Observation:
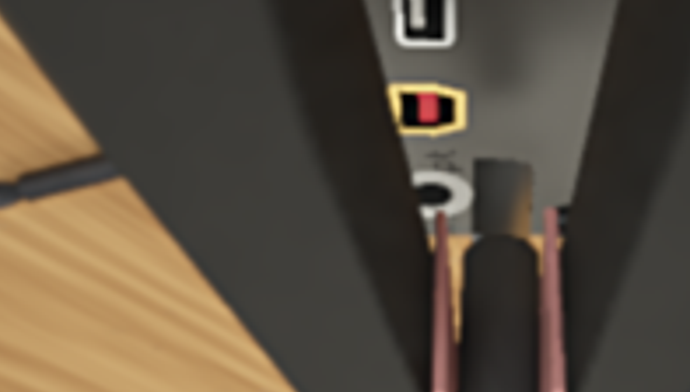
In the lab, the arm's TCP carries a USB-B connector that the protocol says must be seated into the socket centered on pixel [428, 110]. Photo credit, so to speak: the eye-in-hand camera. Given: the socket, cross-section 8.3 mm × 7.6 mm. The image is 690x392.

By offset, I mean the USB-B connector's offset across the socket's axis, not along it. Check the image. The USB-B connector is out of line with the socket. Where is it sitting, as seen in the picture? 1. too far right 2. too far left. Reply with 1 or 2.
1

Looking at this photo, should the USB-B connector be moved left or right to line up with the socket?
It should be moved left.

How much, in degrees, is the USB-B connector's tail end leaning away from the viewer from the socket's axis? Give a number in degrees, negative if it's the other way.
-2

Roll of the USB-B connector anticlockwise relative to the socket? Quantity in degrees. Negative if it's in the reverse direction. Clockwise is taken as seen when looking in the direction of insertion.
2
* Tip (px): (502, 176)
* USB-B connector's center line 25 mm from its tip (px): (499, 349)
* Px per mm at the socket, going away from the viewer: 4.8
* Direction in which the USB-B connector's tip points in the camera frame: [0.02, -0.90, 0.44]
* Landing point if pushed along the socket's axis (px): (502, 110)
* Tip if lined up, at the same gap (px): (426, 176)
